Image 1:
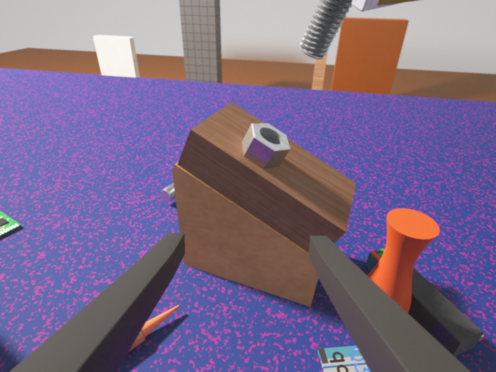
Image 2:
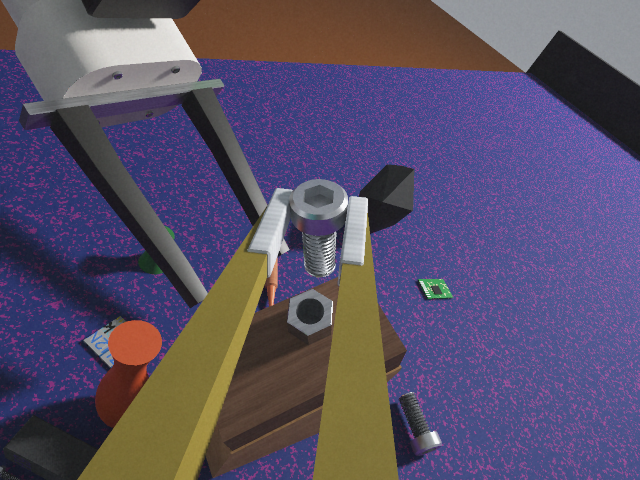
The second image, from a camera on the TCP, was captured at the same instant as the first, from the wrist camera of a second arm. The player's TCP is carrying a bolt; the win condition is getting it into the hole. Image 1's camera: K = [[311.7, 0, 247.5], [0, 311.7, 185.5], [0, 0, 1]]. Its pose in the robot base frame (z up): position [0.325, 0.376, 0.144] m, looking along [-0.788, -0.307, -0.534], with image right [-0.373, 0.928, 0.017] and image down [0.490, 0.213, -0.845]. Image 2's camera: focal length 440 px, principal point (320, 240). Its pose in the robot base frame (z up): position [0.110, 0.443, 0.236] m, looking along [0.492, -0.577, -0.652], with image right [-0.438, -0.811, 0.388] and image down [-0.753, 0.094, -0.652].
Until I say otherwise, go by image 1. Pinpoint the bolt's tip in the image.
(311, 52)

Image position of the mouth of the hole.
(271, 135)

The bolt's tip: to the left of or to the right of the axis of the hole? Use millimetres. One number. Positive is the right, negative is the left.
-3

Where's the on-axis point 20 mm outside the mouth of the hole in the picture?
(291, 102)

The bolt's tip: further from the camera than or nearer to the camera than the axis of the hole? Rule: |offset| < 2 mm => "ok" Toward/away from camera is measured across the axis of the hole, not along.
further

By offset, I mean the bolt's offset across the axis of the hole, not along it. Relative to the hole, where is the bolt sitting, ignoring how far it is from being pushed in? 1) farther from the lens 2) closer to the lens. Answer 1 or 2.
1

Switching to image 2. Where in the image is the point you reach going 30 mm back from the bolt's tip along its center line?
(318, 209)

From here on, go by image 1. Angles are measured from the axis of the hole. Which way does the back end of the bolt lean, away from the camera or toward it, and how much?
Toward the camera, 7 degrees.

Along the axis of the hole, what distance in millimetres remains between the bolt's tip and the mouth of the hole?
42 mm

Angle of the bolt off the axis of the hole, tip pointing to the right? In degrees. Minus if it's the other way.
3

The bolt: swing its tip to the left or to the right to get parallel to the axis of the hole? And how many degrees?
left, 3°

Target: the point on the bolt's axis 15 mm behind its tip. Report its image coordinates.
(329, 15)

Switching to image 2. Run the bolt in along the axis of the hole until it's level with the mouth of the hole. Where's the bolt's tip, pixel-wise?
(319, 311)

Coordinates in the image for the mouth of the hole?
(310, 311)

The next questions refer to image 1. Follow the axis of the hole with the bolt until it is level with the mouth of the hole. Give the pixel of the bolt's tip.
(266, 130)

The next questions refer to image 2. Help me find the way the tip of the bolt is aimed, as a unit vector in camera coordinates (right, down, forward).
[0.01, 0.66, 0.75]

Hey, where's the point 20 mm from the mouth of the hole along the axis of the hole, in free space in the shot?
(309, 291)

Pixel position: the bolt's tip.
(319, 265)

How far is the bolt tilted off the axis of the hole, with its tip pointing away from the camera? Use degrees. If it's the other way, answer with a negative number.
-8

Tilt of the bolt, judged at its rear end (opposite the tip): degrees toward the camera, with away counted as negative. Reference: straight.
-8°
